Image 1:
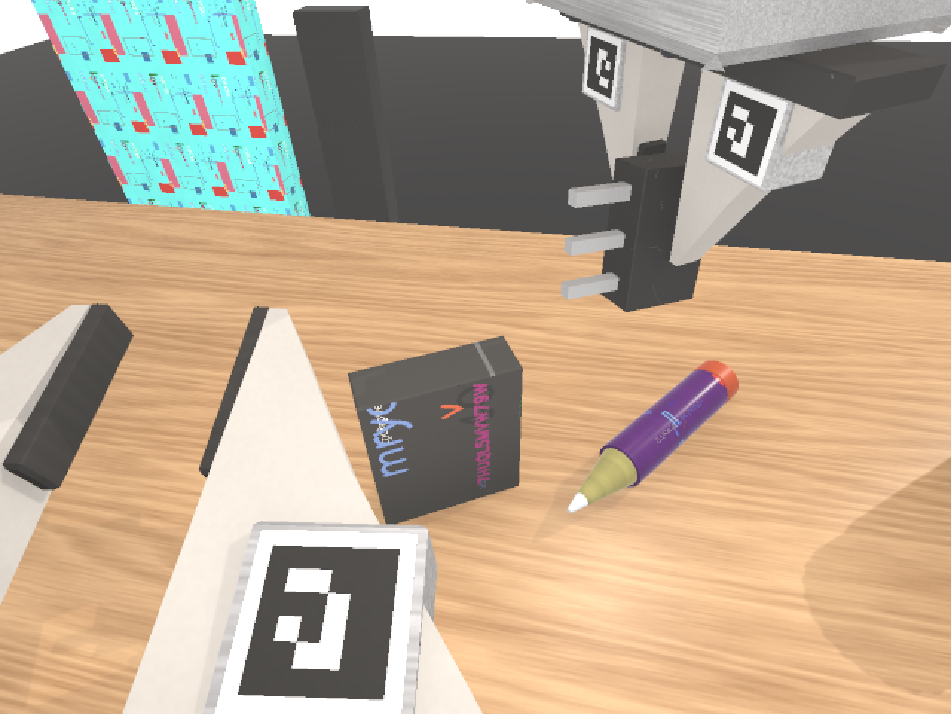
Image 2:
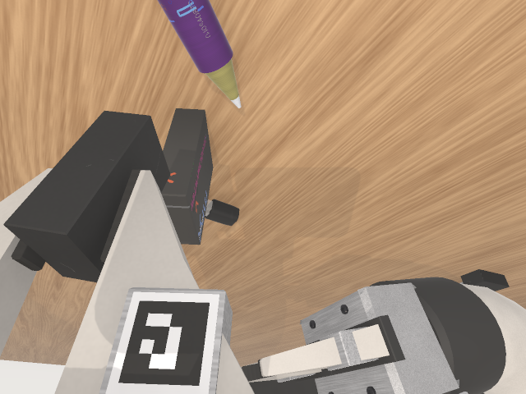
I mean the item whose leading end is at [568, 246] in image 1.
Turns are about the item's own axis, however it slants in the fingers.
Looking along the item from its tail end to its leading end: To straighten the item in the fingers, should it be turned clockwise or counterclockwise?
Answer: Counterclockwise
